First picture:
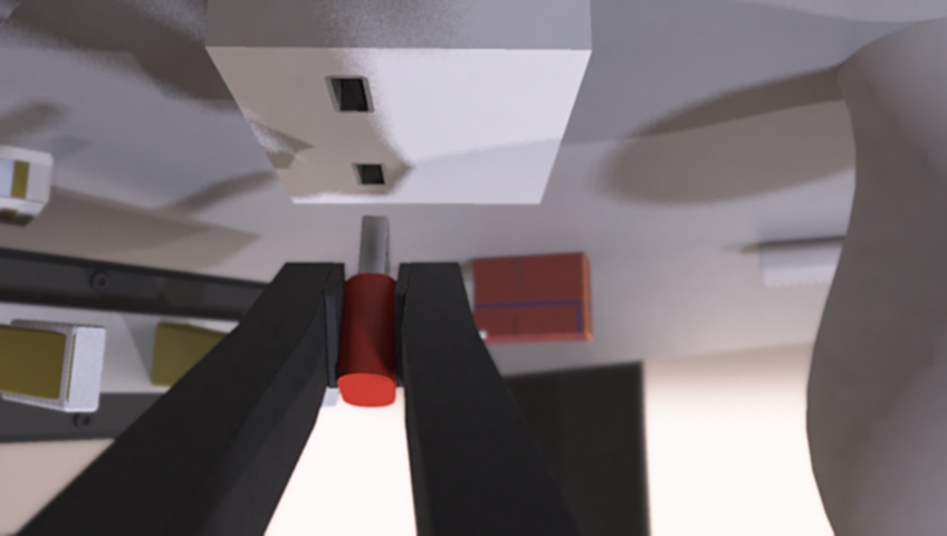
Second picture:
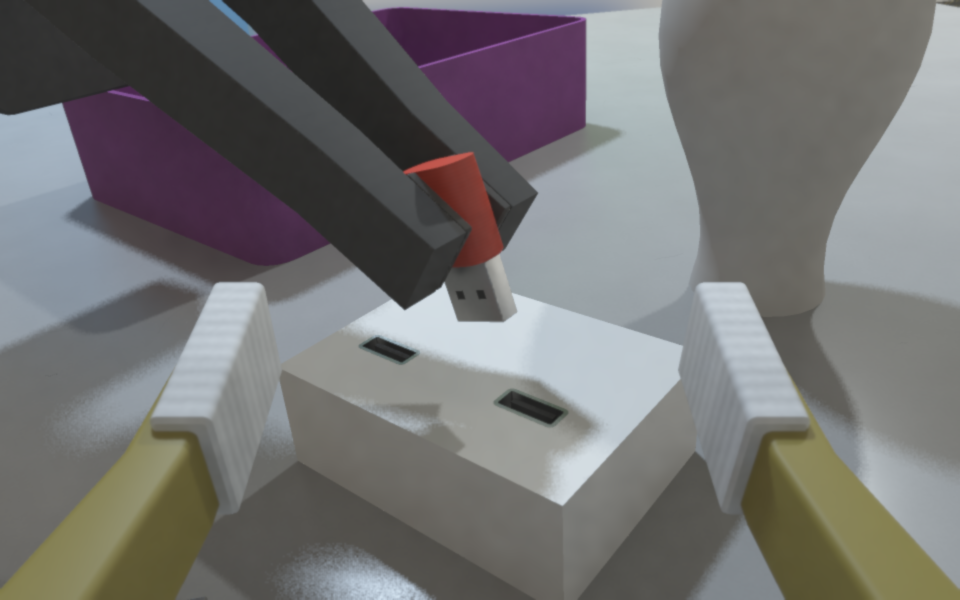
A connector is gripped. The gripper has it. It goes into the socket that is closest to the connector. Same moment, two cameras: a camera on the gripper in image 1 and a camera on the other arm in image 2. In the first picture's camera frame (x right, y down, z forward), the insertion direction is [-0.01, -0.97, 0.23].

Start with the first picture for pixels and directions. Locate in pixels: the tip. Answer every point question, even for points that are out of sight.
[377, 233]
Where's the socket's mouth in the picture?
[371, 174]
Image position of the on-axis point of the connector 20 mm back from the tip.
[371, 334]
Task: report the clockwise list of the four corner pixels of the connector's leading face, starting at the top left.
[362, 214], [388, 215], [391, 251], [367, 251]
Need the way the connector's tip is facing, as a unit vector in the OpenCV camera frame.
[0.00, -0.86, 0.51]
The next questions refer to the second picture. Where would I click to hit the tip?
[487, 317]
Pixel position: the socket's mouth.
[530, 407]
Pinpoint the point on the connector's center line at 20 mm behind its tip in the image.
[454, 217]
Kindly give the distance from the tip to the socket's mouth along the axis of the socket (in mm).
14.9
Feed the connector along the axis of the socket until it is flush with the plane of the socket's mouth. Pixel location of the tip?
[491, 382]
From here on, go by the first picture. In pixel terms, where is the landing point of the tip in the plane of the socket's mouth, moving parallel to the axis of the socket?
[378, 154]
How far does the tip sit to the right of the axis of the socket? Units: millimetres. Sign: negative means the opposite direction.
1.4
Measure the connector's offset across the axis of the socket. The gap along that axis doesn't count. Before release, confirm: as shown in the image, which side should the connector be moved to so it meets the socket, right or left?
Left
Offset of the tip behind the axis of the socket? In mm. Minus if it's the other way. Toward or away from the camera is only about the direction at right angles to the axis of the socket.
-11.1
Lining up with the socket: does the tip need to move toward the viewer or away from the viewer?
away
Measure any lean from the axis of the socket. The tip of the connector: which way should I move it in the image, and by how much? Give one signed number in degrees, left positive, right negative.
2°
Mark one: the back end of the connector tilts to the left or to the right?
left
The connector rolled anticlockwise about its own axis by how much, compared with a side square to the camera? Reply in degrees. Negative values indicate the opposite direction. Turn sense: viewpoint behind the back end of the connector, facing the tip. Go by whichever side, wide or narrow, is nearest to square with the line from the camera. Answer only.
6
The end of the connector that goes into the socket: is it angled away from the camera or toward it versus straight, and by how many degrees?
Away from the camera, 17°
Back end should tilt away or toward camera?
away
